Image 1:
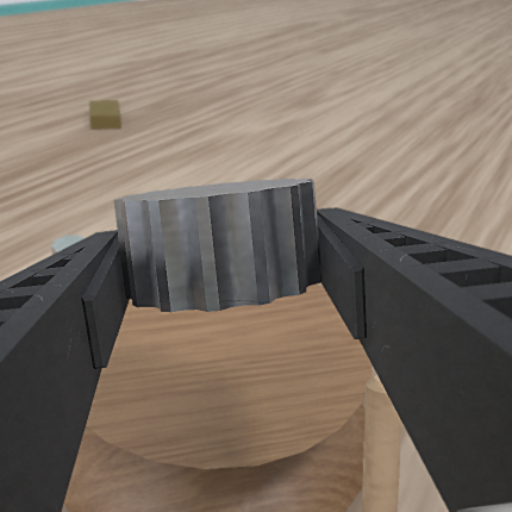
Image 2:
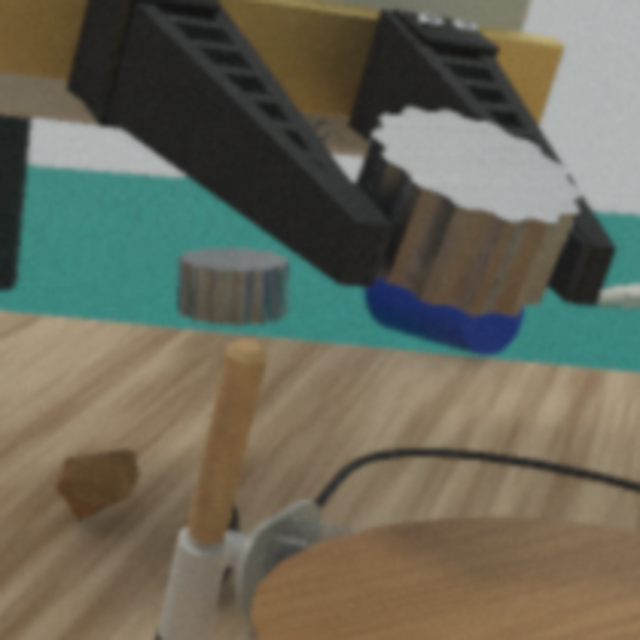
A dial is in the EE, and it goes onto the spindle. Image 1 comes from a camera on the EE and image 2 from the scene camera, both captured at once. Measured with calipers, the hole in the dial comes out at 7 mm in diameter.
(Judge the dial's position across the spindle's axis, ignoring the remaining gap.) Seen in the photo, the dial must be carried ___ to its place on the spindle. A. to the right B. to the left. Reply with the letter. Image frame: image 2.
B
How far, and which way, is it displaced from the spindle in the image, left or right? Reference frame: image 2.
27 mm right
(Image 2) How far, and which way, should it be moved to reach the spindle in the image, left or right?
27 mm left
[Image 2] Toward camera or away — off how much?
12 mm away from the camera.
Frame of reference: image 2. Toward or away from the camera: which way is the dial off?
Away from the camera
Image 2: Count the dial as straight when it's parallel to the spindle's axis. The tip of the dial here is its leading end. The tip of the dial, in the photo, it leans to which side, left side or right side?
left
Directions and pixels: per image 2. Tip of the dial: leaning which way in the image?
Left
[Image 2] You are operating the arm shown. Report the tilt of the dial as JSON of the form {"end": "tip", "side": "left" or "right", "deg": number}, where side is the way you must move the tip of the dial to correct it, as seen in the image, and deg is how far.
{"end": "tip", "side": "right", "deg": 6}
